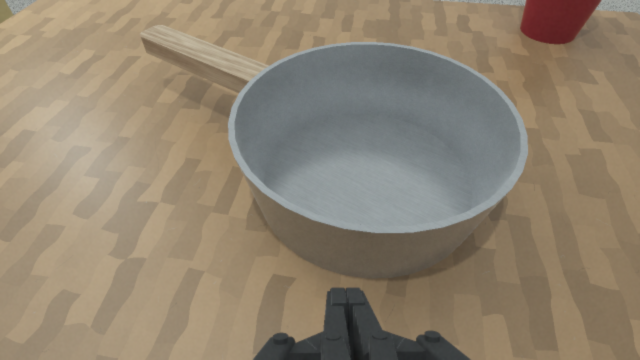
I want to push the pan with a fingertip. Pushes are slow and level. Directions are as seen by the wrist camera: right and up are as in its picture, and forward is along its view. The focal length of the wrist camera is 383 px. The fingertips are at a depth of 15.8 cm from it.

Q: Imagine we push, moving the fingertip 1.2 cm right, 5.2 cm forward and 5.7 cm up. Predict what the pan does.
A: It slides along with almost no turn.

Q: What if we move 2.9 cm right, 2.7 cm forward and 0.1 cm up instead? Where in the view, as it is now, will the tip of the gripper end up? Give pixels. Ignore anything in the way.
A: (402, 295)

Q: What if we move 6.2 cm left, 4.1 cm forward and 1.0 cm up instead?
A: (220, 271)

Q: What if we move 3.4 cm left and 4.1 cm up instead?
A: (262, 219)

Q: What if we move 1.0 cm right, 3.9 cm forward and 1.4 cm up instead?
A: (360, 263)

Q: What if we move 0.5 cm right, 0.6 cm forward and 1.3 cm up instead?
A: (355, 281)

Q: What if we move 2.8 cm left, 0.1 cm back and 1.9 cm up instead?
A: (276, 272)

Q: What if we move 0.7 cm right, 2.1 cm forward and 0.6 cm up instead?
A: (357, 289)
